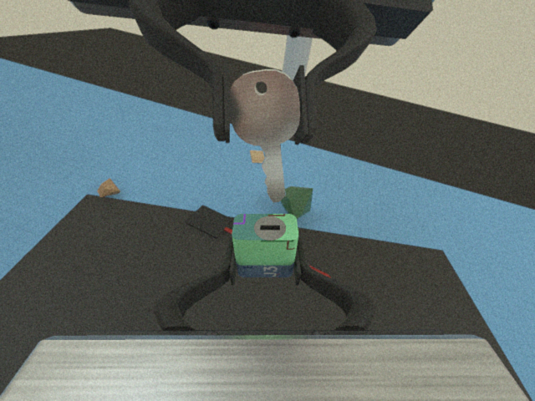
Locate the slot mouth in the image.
[270, 227]

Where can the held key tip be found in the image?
[276, 200]

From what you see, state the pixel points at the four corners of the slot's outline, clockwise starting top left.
[260, 225], [279, 225], [280, 230], [260, 230]

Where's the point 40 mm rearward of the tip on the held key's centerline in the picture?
[263, 101]

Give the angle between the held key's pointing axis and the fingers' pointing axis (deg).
41°

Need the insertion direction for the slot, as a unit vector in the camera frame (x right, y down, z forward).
[-0.01, 0.75, 0.66]

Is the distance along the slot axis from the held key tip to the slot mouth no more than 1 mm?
No

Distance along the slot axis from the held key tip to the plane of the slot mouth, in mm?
12 mm

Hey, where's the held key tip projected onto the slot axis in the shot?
[270, 208]

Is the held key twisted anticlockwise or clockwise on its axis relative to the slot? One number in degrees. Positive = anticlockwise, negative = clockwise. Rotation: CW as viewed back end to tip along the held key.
-5

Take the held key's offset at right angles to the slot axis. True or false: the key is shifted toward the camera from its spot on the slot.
False

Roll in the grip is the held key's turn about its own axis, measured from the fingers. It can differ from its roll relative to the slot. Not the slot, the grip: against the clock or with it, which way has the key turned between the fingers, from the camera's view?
with

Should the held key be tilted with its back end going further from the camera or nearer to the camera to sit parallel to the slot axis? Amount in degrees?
Nearer, 6°

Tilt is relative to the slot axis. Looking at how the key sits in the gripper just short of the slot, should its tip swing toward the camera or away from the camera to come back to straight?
Its tip should swing 6° away from the camera.

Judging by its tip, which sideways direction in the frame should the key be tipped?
Left

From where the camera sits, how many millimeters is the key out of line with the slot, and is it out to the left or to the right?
2 mm, to the right
